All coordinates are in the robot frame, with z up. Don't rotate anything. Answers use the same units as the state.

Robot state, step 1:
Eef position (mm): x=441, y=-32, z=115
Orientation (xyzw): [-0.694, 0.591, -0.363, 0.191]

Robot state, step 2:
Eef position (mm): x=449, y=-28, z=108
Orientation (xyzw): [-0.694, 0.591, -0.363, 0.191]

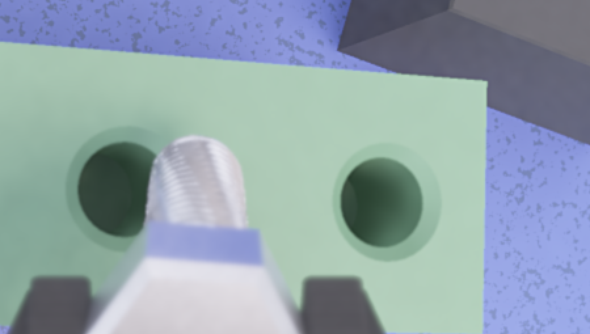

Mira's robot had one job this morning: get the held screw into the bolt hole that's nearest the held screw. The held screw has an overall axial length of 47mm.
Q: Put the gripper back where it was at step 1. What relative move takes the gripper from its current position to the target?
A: x=-8, y=-4, z=7
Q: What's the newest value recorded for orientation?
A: [-0.694, 0.591, -0.363, 0.191]
